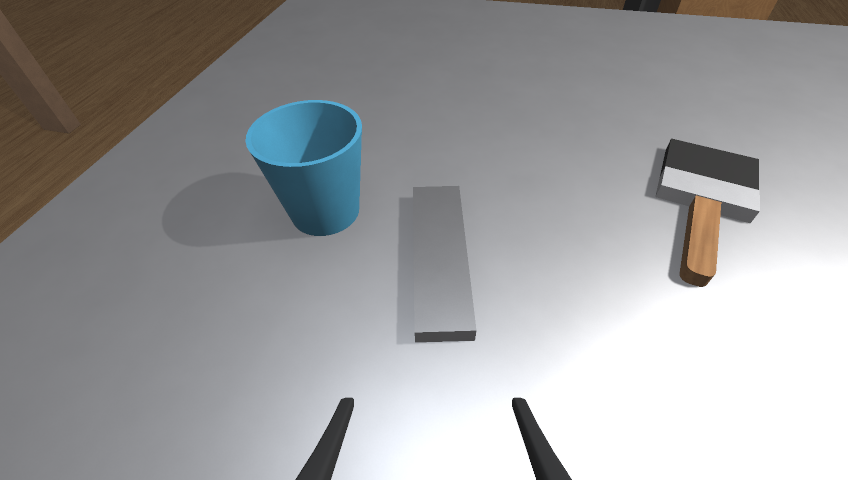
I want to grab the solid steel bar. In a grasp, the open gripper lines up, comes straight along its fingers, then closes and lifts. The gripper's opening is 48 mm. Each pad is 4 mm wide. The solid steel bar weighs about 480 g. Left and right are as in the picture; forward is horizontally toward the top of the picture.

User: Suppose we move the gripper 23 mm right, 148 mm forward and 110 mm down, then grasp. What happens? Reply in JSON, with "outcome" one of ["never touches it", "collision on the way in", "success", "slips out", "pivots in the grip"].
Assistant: {"outcome": "collision on the way in"}

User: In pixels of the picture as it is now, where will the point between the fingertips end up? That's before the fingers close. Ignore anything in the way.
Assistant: [463, 256]
